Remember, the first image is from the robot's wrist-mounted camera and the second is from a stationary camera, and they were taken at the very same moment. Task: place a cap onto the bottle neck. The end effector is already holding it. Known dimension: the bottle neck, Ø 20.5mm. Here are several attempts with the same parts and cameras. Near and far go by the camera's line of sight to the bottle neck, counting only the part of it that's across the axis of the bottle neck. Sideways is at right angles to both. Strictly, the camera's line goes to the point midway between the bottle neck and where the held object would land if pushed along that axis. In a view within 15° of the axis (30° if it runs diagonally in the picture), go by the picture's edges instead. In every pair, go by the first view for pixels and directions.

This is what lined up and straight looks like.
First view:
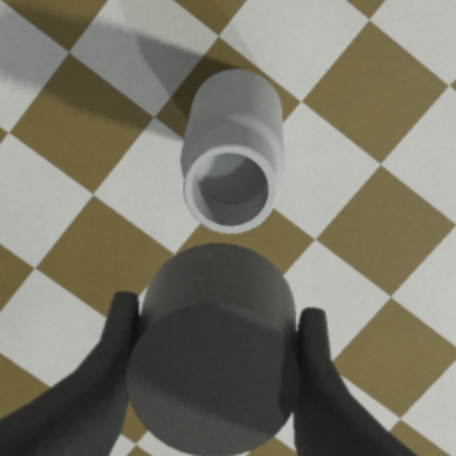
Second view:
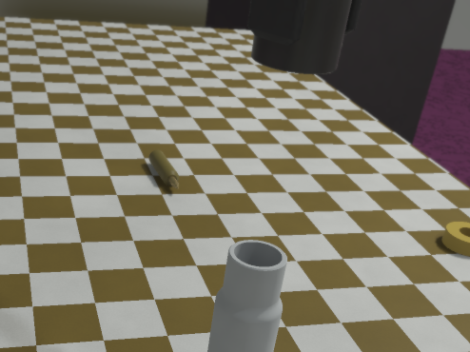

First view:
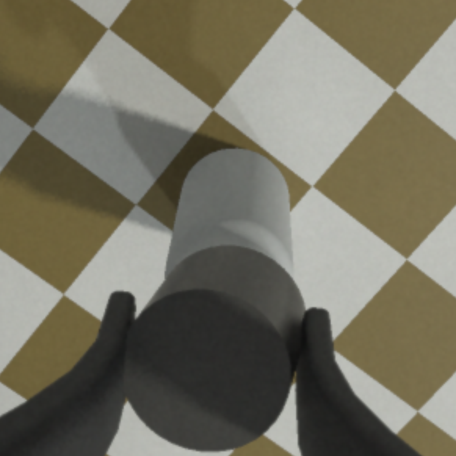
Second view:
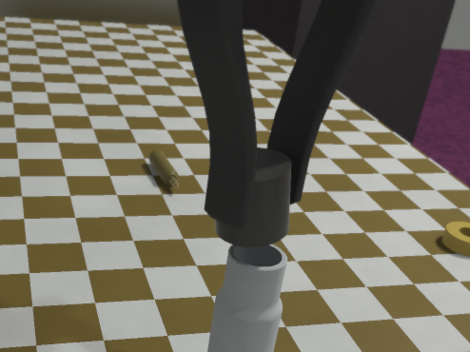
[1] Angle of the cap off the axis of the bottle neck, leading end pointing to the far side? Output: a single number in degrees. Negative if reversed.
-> 5
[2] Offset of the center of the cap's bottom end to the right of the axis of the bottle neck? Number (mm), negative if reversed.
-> 1
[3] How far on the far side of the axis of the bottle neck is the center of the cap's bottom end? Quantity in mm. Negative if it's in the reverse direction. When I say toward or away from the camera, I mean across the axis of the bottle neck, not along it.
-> -5
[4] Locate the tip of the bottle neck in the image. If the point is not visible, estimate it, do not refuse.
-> x=226, y=324
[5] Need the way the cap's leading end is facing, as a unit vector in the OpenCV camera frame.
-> [0.12, -0.25, 0.96]

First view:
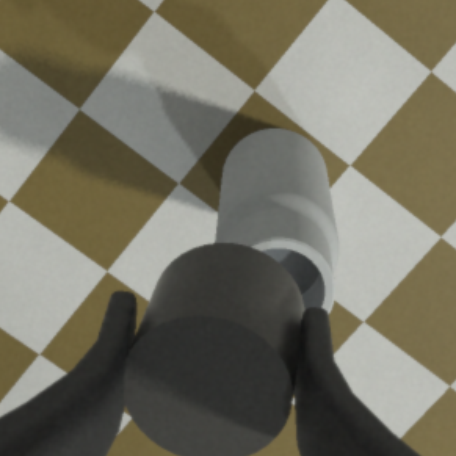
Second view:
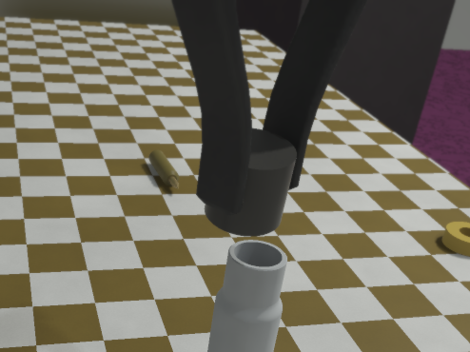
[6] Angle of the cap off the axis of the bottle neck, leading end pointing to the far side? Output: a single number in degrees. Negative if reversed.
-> -5
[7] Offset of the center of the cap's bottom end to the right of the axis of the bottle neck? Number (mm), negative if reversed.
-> -8
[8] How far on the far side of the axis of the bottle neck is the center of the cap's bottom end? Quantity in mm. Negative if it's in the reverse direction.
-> -4
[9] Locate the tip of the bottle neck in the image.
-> x=278, y=291
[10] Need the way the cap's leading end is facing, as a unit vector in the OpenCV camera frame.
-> [0.10, -0.43, 0.90]

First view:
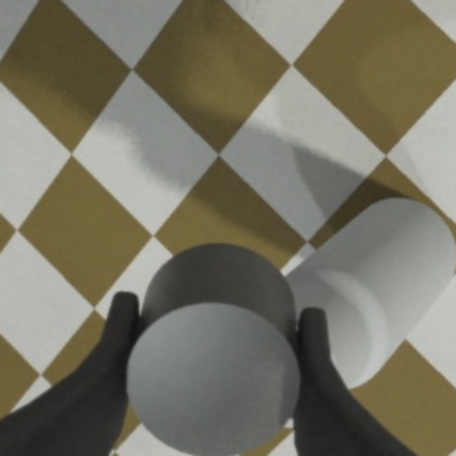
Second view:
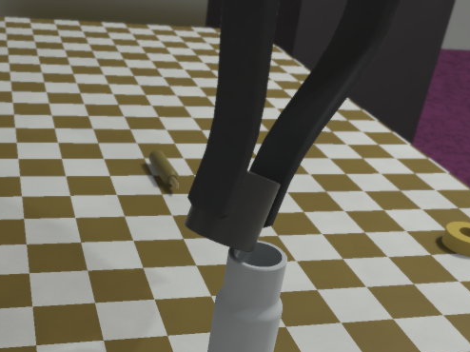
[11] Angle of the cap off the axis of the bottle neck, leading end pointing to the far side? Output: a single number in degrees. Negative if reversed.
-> 16
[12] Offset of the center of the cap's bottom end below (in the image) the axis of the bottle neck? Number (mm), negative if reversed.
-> -14
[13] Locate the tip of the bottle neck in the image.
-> x=281, y=373
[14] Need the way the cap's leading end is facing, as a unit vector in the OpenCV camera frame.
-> [-0.01, -0.35, 0.94]

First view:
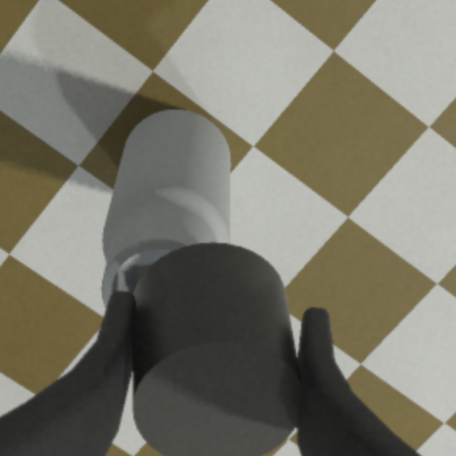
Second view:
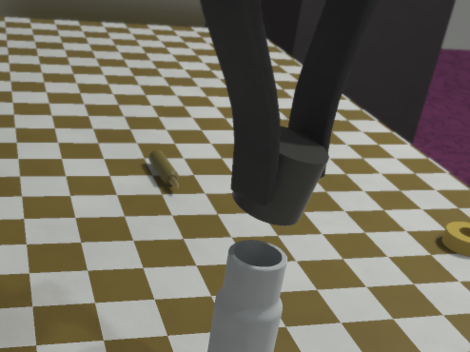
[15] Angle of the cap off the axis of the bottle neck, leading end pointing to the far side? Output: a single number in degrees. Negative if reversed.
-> -11
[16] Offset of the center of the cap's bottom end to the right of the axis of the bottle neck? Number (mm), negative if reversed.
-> 9
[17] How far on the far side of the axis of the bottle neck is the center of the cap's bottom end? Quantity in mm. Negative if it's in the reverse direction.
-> -6
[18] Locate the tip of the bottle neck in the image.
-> x=159, y=292
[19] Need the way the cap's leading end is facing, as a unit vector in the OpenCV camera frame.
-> [-0.10, -0.58, 0.81]
